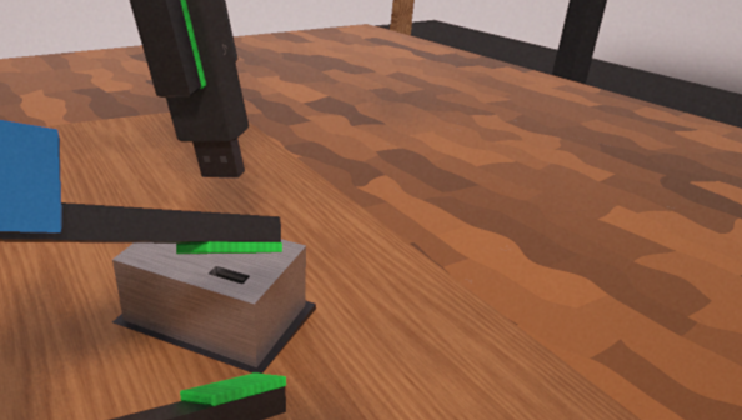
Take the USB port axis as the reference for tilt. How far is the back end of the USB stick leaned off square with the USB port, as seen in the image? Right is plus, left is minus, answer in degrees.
-10°
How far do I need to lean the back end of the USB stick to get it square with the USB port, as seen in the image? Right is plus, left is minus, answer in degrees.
10°
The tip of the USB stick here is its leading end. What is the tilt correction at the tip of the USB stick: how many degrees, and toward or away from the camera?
3° away from the camera
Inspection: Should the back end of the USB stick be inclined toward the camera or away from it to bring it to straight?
The back end should be inclined 3° toward the camera.
